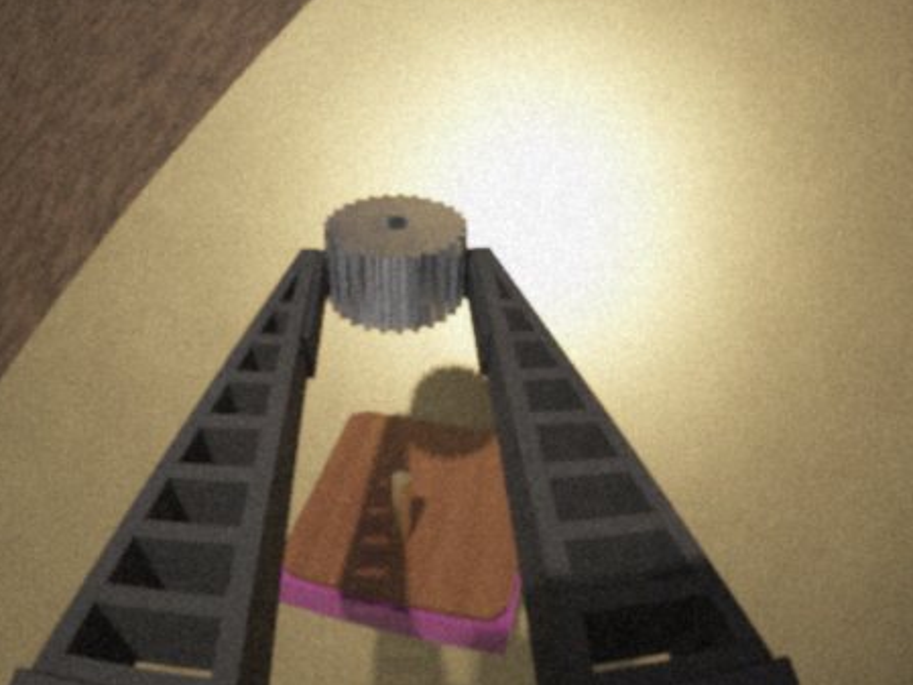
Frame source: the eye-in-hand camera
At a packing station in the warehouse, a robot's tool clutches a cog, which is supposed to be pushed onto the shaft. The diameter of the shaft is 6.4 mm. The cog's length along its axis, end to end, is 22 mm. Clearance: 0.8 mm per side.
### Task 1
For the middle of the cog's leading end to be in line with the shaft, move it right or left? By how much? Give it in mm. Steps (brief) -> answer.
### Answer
Leading end at (396, 294), shaft at (401, 477)
Gap along the axis ≈ 76.8 mm
Pushed straight on, it lands at (399, 477)
Its miss has a component of 1.9 px left
Scale that way ≈ 2.9 px/mm
Offset = 1.9 / 2.9 = 0.7 mm
So: right, 0.7 mm
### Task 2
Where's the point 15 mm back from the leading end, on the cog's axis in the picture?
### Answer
(396, 246)
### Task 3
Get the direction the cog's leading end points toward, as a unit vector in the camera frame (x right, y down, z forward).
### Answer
[0.00, 0.89, 0.45]
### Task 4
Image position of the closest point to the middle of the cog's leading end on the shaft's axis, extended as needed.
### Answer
(399, 294)
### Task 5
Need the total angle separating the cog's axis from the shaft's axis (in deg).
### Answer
0 degrees
